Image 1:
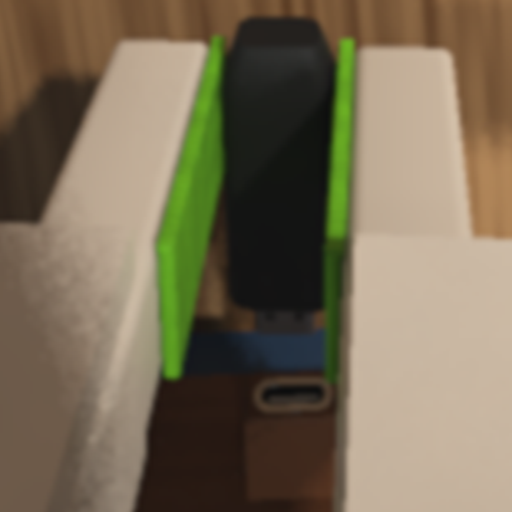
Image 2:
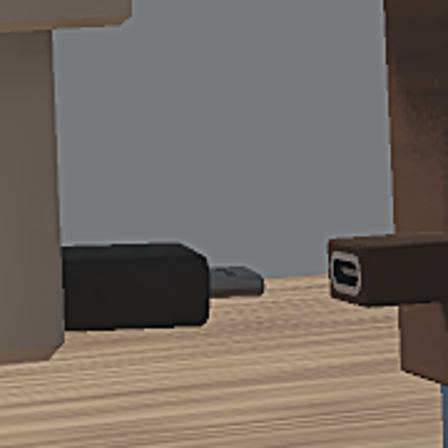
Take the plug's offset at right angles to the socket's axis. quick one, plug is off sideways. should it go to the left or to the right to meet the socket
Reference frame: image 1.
to the right
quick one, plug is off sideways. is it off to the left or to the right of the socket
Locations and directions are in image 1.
to the left
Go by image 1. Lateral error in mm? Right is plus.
-1 mm
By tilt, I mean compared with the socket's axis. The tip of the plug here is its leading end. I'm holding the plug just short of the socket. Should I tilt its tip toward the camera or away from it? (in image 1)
Toward the camera.
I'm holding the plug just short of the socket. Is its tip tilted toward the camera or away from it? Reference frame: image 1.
Away from the camera.
